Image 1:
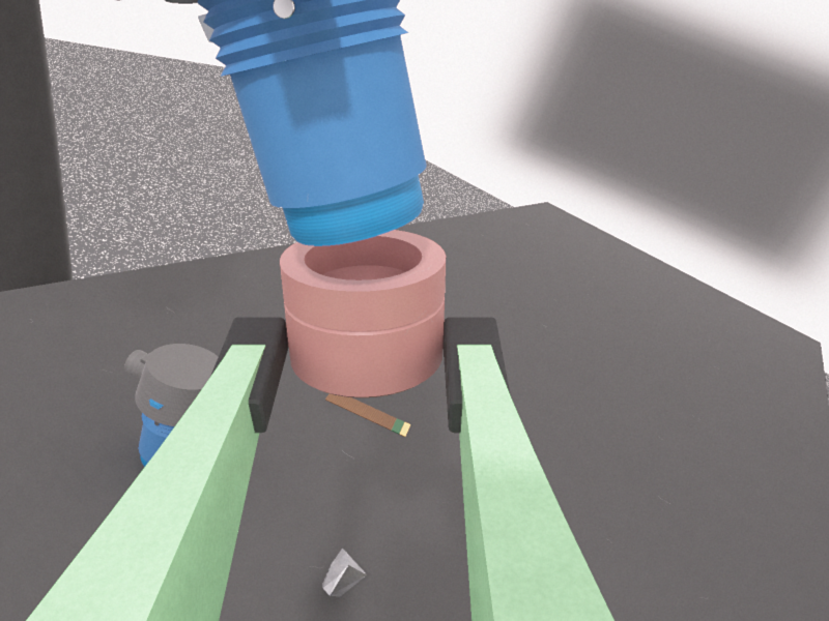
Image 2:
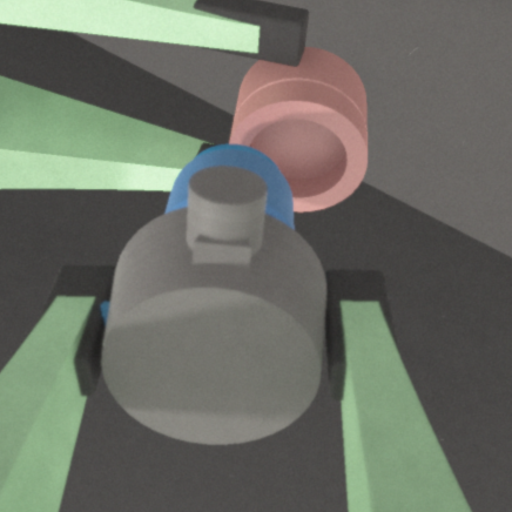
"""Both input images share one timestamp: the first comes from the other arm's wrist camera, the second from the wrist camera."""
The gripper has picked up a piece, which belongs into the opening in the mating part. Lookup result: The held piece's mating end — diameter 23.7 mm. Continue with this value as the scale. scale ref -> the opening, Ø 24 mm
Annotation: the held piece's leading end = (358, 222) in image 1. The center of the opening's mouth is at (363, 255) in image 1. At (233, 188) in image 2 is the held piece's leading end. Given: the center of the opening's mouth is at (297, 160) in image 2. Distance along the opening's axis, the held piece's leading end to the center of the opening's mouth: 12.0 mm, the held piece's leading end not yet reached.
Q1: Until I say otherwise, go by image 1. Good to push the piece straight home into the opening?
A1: No. Tilt the piece's tail end 11.7 degrees right and 3.9 degrees closer to the camera, pivoting on its tip. Shift the piece 0.7 mm right and 13.9 mm farther from the camera. Then slide it straight in.
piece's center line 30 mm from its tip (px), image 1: (311, 37)
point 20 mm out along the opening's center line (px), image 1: (359, 157)
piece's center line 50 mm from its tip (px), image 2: (216, 335)
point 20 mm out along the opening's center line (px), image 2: (292, 218)
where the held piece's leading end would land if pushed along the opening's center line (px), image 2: (239, 155)
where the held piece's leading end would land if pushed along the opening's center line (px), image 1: (361, 284)
